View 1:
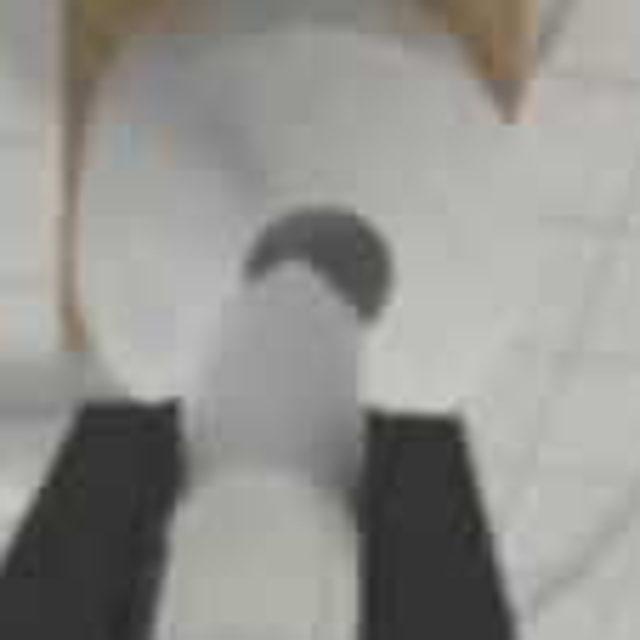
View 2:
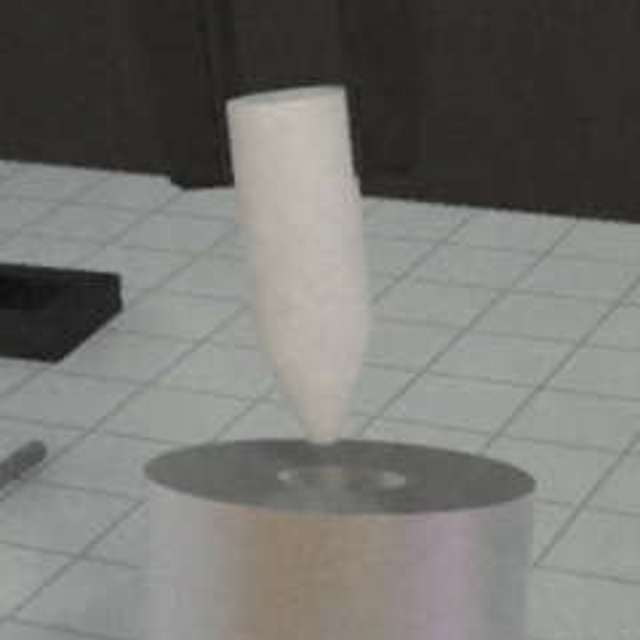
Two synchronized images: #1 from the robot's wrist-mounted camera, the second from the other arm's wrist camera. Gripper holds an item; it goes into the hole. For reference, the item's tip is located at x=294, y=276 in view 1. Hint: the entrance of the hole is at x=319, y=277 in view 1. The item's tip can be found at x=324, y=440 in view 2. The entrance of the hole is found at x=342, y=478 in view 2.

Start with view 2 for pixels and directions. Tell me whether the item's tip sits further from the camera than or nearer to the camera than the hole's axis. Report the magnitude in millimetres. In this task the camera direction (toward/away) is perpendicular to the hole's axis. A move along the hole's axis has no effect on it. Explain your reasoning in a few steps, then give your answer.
View 2: leading end at x=324, y=440, hole at x=342, y=478
View 1: leading end at x=294, y=276, hole at x=319, y=277
Let g be the gap along the axis, d the offset away from view 2's camera, and s the offset to the right in view 2
s ≈ -2.4 mm
In view 2 it looks 4.7 mm out along the axis: 0.98 g + 0.19 d = 4.7
In view 1 it looks -0.6 mm out along the axis: 0.42 g - 0.91 d - 0.01 s = -0.6
Solving: g = 4.3 mm, d = 2.7 mm
Final answer: further, 2.7 mm

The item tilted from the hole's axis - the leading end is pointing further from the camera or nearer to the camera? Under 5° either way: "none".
none

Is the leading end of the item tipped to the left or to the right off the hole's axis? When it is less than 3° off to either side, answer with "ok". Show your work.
Leading end at x=324, y=440
30 mm back along its center line: x=299, y=206
If it were straight, that would be at x=333, y=203
The difference has a component of 33.7 px to the left
At about 8.08 px/mm, that's 33.7 / 8.08 = 4.2 mm
Its tail end leans asin(4.2 / 30) = 8° that way, so its leading end points to the right
Final answer: right
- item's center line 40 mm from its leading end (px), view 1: x=267, y=517
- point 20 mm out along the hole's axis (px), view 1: x=336, y=364
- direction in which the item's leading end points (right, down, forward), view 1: [0.02, -0.39, 0.92]
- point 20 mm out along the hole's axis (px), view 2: x=348, y=320
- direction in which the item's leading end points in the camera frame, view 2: [0.12, 0.96, 0.24]
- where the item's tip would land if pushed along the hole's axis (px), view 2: x=323, y=473
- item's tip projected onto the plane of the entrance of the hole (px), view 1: x=292, y=259
